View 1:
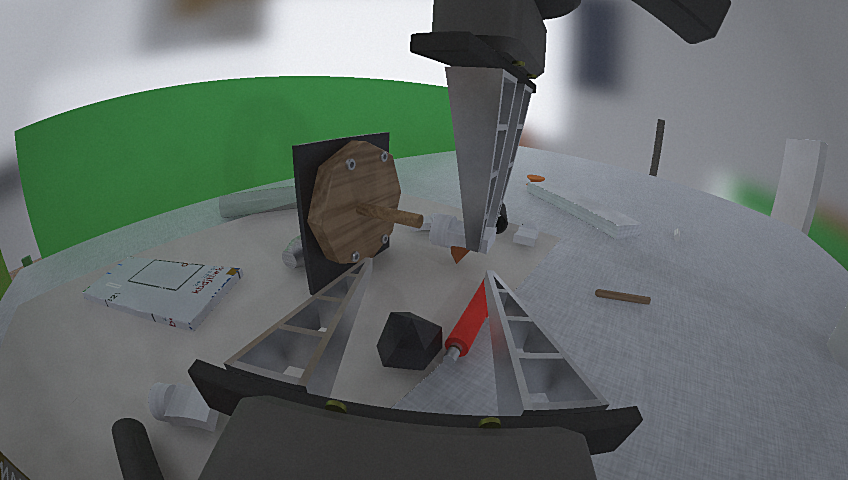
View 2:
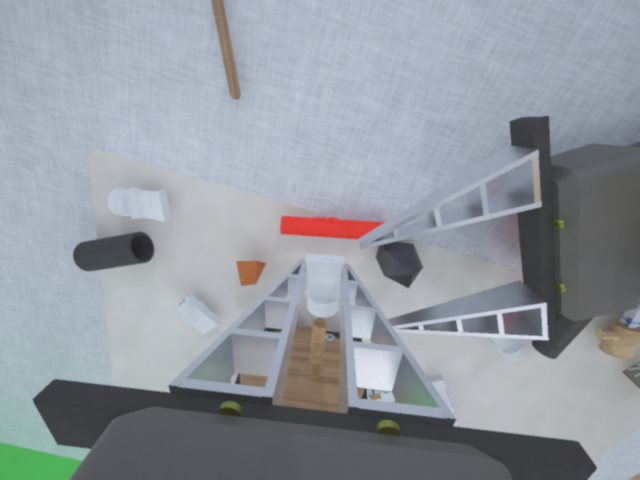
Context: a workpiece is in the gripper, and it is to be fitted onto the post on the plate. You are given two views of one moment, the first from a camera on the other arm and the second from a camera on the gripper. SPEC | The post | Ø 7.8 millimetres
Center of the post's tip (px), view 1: [420, 221]
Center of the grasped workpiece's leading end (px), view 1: [435, 228]
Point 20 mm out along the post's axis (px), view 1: [453, 229]
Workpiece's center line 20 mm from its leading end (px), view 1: [471, 236]
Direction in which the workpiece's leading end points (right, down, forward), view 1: [-0.90, -0.20, 0.38]
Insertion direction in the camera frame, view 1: [-0.88, -0.22, 0.42]
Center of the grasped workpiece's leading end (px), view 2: [322, 306]
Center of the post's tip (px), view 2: [320, 322]
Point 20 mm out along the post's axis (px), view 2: [323, 294]
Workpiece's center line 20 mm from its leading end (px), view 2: [324, 276]
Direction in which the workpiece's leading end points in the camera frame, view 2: [-0.03, 0.90, 0.44]
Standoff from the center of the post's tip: 10.0 mm
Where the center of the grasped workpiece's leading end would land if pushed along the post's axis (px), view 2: [321, 320]
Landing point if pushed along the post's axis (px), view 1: [419, 225]
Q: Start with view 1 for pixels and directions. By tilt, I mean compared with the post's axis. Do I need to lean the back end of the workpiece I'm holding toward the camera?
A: Yes.
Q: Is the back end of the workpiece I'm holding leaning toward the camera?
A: No.
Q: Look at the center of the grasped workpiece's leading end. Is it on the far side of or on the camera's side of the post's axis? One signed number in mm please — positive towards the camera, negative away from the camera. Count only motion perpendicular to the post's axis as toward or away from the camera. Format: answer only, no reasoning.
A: -0.2
